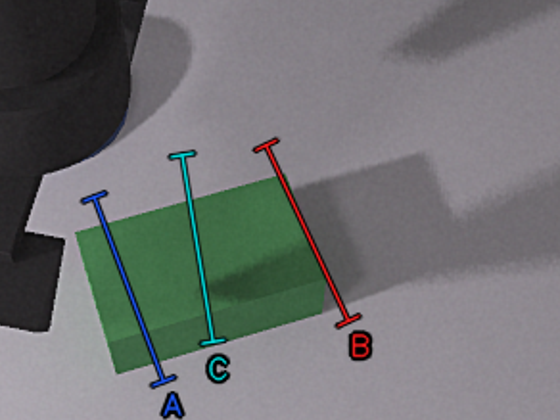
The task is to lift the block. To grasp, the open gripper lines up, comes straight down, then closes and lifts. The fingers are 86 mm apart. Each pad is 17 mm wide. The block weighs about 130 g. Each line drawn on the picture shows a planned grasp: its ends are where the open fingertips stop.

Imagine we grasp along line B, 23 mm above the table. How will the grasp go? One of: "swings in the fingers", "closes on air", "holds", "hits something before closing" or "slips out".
holds
